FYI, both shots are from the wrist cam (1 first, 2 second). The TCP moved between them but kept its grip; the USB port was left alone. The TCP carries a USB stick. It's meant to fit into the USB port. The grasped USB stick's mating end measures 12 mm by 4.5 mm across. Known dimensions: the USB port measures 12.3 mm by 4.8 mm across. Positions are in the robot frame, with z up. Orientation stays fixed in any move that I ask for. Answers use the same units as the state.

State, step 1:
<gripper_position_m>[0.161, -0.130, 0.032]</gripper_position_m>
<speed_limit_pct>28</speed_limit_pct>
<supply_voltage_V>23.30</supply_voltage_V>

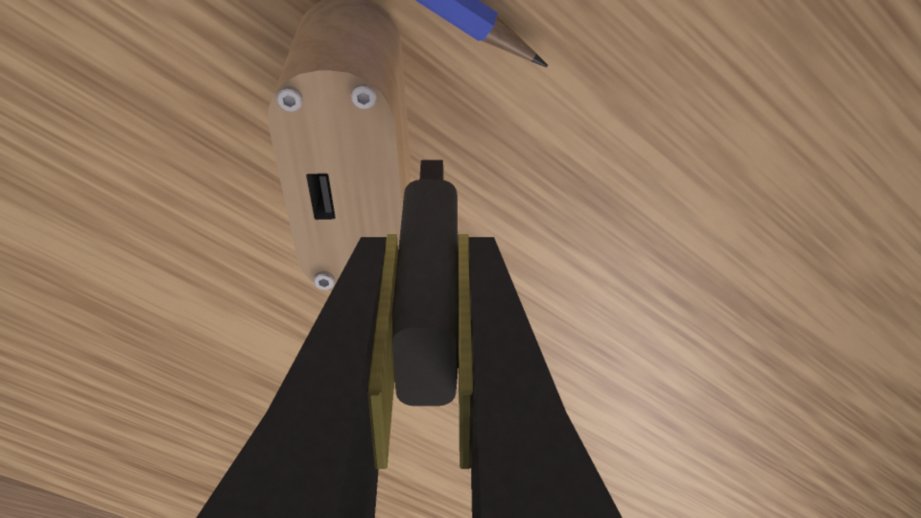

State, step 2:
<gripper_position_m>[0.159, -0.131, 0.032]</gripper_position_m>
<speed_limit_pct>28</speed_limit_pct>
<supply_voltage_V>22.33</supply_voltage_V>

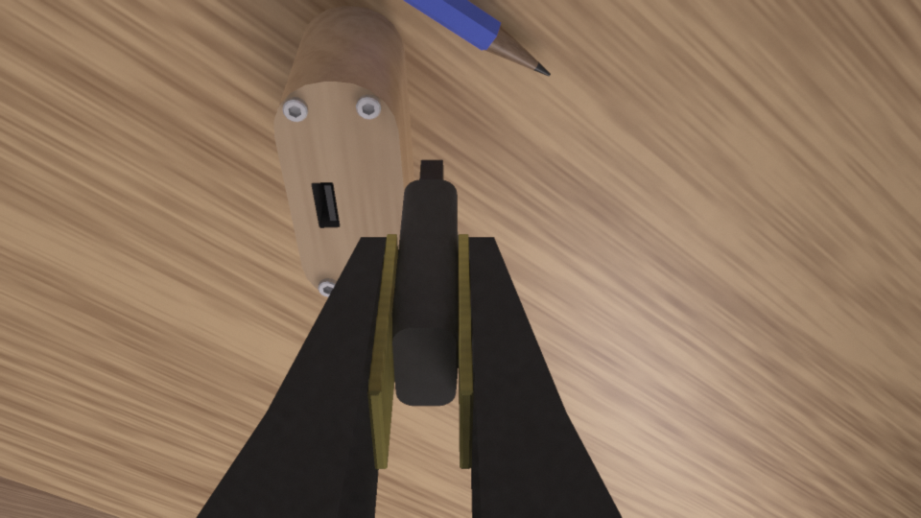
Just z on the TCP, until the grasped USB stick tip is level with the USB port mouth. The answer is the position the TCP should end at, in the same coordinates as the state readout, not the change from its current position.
[0.159, -0.131, 0.023]

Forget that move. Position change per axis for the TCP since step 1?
[-0.002, -0.001, 0.000]

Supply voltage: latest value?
22.33 V
